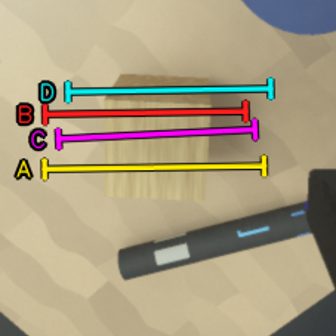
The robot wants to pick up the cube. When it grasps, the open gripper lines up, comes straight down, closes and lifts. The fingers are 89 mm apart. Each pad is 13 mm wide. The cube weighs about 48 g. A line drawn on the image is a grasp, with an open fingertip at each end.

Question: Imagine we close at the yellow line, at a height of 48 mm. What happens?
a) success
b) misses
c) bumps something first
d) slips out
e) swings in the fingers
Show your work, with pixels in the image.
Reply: Open fingertips: (44, 169) and (264, 165)
Way in: clear.
Between the pads: nothing. They close 5 mm short of it.
Answer: b
